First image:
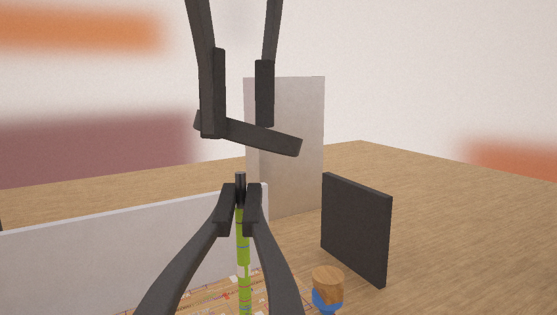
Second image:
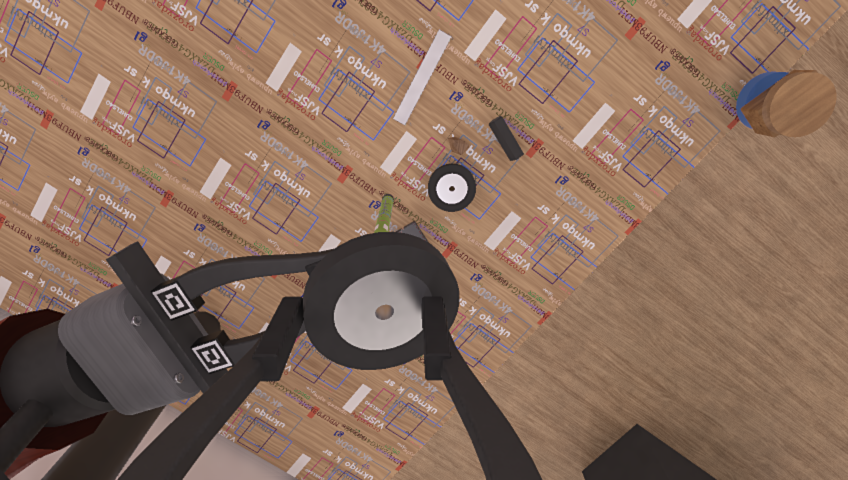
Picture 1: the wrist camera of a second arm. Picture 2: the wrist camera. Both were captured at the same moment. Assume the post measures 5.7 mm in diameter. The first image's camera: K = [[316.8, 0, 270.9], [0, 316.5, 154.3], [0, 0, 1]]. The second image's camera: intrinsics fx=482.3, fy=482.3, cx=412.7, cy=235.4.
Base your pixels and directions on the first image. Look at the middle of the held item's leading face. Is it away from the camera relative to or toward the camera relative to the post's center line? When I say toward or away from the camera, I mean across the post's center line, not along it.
away
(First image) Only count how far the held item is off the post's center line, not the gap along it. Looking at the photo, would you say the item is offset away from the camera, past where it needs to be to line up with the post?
Yes
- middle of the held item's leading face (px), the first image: (246, 142)
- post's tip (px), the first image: (240, 172)
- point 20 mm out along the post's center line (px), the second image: (367, 297)
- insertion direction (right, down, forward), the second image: [0.00, -0.32, 0.95]
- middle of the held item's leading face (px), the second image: (379, 295)
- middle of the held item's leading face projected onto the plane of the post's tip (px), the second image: (382, 279)
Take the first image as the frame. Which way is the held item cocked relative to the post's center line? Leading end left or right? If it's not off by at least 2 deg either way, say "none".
left
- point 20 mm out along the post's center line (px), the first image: (238, 133)
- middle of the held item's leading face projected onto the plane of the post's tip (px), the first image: (247, 171)
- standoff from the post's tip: 15 mm
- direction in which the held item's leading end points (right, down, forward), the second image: [-0.23, -0.50, 0.83]
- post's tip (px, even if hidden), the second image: (372, 275)
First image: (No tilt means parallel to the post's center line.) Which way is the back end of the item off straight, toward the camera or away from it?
Away from the camera, by 6°.
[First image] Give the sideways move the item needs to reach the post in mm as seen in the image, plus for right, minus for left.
-3 mm
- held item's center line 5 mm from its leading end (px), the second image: (382, 304)
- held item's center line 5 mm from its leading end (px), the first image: (248, 133)
